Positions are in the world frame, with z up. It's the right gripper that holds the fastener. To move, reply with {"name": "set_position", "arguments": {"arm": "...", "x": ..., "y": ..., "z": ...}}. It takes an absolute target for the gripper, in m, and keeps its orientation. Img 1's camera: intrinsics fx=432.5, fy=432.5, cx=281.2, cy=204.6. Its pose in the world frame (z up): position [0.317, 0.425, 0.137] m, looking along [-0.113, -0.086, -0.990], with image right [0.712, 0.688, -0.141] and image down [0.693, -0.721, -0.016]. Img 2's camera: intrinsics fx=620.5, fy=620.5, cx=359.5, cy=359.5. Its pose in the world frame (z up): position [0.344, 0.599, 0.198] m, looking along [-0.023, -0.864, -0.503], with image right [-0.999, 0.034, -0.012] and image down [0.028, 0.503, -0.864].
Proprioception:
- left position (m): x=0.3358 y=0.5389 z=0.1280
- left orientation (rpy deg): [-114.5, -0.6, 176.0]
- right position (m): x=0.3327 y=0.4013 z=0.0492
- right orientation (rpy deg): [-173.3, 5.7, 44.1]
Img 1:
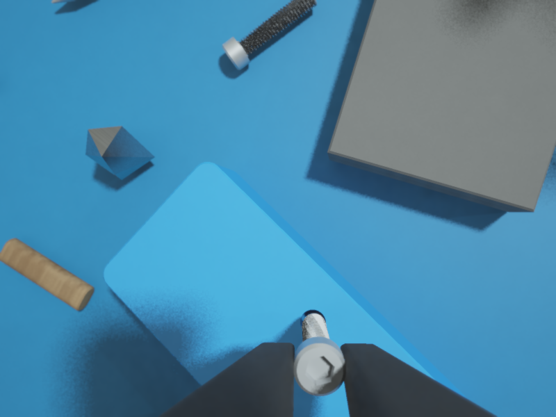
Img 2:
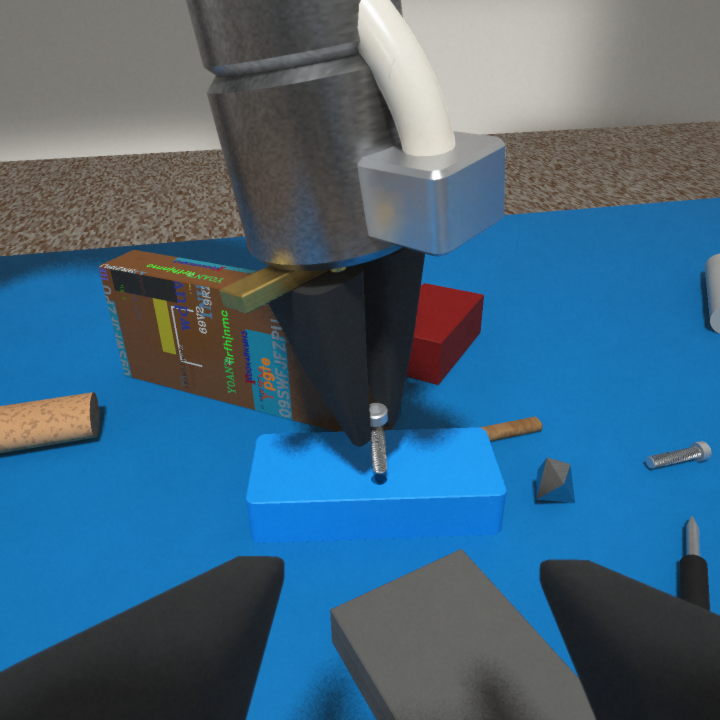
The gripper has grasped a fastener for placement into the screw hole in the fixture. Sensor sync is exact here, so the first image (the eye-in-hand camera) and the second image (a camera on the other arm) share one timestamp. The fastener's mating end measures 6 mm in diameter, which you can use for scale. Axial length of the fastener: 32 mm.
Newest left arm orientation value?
[-114.5, -0.6, 176.0]
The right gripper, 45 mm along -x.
{"name": "set_position", "arguments": {"arm": "right", "x": 0.2877, "y": 0.4013, "z": 0.0492}}
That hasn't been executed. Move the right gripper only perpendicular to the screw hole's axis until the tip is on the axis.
{"name": "set_position", "arguments": {"arm": "right", "x": 0.3330, "y": 0.4000, "z": 0.0492}}
